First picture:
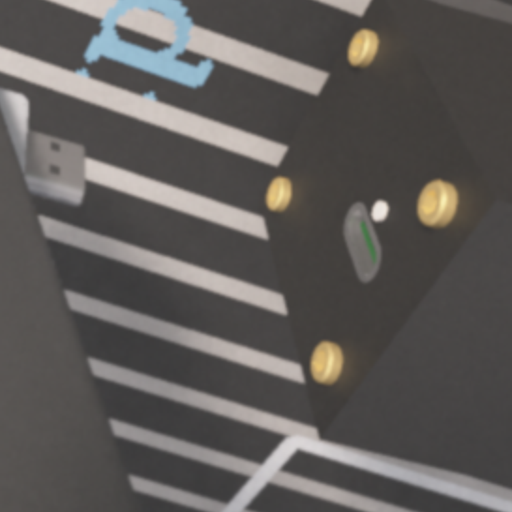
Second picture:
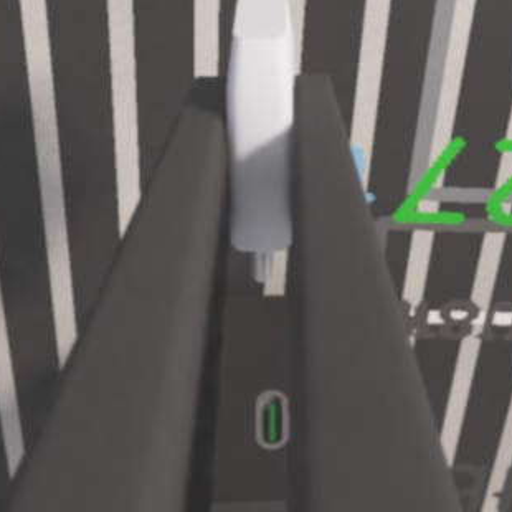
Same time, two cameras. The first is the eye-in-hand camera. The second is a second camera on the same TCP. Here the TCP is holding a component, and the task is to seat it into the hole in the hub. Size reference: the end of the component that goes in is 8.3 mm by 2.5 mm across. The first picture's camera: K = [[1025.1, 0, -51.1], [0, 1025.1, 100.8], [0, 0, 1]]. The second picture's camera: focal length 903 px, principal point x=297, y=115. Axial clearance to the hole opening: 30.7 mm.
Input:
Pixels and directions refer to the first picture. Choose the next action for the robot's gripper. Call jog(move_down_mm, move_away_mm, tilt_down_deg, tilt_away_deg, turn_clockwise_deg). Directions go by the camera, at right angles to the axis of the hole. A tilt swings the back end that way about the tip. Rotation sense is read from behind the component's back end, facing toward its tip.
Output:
jog(-0.7, 1.1, 2, 1, -2)
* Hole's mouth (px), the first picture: x=362, y=241
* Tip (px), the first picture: x=81, y=176
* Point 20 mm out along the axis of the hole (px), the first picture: x=180, y=194
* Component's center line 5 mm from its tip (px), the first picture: x=35, y=162
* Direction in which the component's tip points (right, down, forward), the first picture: [0.96, 0.28, 0.09]
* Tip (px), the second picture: x=263, y=260
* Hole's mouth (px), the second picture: x=272, y=419
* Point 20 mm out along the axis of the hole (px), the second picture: x=266, y=316
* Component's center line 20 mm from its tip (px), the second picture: x=262, y=124
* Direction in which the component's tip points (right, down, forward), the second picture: [-0.01, 0.85, 0.52]
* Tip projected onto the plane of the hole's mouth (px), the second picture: x=272, y=426
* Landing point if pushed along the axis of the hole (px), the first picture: x=365, y=249
